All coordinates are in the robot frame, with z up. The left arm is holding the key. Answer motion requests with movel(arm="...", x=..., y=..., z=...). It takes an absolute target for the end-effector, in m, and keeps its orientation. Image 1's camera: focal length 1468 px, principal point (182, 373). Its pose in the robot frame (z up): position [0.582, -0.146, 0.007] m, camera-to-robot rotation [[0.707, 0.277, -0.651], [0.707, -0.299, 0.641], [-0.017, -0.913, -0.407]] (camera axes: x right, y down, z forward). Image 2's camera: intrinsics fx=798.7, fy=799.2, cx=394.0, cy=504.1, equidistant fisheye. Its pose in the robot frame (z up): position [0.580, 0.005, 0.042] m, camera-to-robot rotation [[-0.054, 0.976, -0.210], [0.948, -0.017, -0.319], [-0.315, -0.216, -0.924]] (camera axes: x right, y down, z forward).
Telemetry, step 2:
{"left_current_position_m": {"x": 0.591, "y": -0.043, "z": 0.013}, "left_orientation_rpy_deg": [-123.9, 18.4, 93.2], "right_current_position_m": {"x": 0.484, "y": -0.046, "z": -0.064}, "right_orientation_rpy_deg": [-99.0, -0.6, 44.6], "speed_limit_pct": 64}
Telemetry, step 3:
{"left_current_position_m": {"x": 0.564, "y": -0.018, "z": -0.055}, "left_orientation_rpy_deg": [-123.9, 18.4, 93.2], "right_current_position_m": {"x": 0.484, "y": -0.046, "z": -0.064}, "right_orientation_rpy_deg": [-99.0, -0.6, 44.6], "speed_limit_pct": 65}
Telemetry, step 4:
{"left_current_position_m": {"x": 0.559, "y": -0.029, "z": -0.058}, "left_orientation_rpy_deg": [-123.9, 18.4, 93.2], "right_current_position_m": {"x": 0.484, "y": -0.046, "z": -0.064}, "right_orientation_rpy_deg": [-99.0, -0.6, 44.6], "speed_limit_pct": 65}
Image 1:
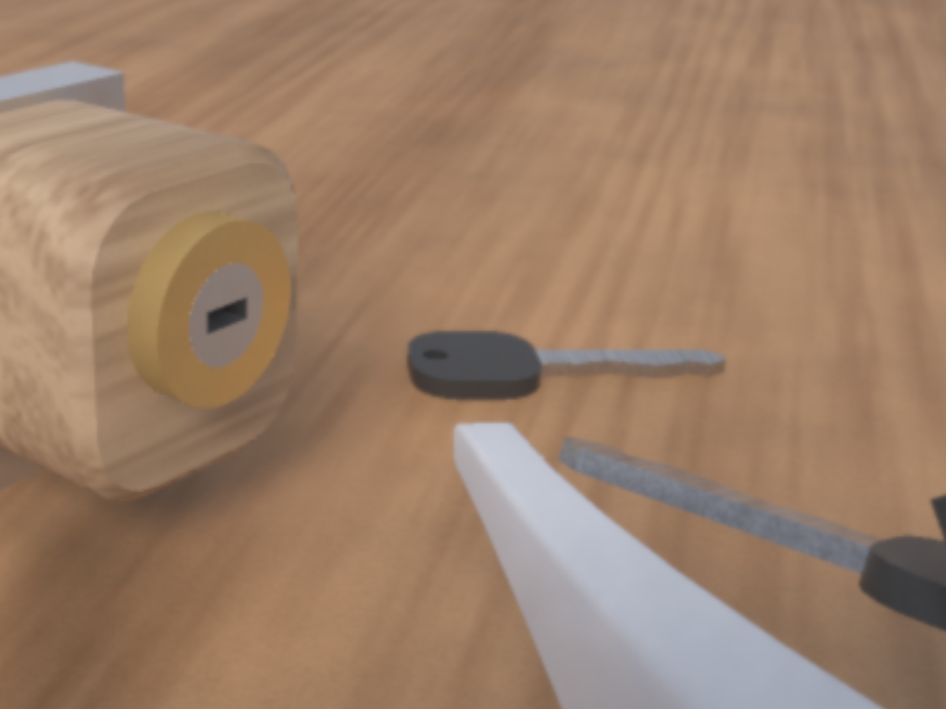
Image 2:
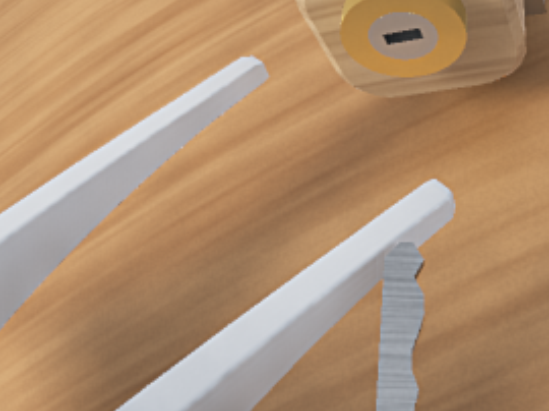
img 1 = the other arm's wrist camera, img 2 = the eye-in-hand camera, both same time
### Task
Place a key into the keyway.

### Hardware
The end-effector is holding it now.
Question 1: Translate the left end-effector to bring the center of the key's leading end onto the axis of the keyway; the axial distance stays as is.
movel(arm="left", x=0.559, y=-0.031, z=-0.055)
